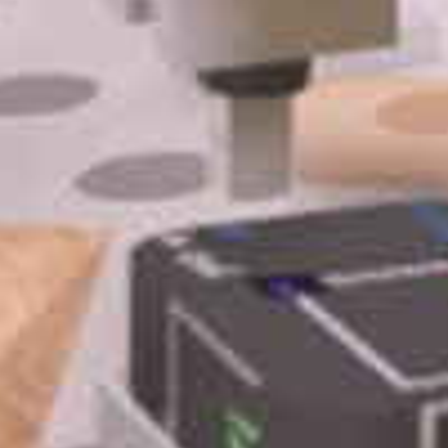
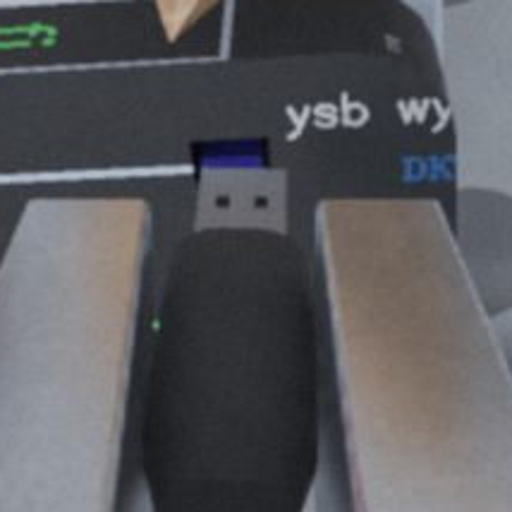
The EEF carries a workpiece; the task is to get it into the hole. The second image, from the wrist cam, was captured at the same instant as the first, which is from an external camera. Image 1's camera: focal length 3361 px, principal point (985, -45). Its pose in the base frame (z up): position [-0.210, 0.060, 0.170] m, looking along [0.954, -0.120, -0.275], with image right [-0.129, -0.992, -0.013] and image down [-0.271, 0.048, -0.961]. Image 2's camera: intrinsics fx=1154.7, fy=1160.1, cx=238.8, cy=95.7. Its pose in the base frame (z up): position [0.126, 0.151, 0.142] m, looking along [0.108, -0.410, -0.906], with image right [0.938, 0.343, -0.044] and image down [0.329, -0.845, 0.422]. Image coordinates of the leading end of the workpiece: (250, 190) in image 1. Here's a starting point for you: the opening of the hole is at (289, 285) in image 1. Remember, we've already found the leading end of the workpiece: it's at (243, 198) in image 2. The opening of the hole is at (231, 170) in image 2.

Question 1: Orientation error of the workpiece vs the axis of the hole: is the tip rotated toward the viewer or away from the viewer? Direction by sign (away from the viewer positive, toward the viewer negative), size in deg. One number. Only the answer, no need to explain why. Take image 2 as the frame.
0
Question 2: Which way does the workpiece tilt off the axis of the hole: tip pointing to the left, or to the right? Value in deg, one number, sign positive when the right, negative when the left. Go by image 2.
0
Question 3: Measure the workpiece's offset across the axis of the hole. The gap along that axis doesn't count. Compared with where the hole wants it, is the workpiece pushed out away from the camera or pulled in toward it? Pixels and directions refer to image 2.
Pulled in
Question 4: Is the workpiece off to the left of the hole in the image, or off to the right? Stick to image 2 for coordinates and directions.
It's off to the right.
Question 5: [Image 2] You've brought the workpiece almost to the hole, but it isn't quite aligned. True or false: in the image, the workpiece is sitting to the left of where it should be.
False
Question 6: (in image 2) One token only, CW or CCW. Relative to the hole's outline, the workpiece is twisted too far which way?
CW
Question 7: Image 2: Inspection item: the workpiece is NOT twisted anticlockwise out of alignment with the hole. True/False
True
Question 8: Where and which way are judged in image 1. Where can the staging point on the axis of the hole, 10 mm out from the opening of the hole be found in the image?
(290, 198)
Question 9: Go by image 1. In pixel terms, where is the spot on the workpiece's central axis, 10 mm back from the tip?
(252, 101)
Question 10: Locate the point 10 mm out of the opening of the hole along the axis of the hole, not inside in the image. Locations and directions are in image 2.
(227, 226)
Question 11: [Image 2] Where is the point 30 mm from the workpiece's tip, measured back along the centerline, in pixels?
(230, 433)
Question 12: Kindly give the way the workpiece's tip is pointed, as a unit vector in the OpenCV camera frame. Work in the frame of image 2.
[0.04, -0.50, 0.86]
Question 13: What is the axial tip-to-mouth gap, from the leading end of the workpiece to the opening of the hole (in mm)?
10.8 mm
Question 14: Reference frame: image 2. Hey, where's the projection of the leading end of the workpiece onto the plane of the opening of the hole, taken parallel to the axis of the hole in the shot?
(247, 138)
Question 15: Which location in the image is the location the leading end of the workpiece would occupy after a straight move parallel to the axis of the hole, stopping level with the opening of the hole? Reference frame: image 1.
(250, 284)
